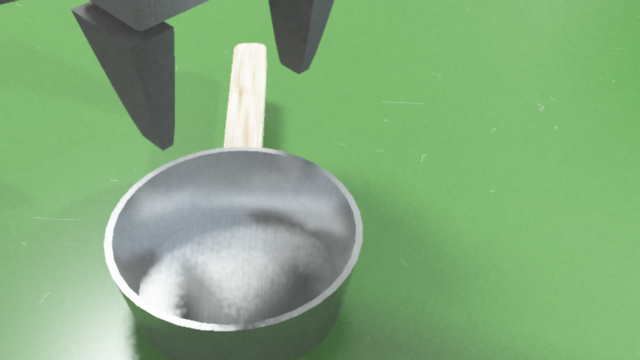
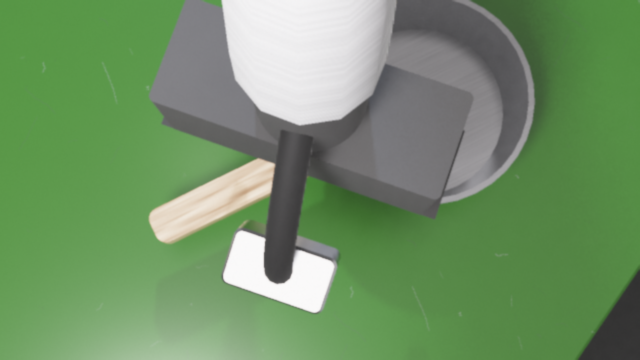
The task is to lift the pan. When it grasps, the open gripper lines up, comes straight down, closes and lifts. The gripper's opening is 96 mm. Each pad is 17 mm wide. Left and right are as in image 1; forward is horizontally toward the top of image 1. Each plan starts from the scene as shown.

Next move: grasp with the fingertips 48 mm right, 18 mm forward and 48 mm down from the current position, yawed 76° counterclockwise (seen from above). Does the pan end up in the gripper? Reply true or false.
false

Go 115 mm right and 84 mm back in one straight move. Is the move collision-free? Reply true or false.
true
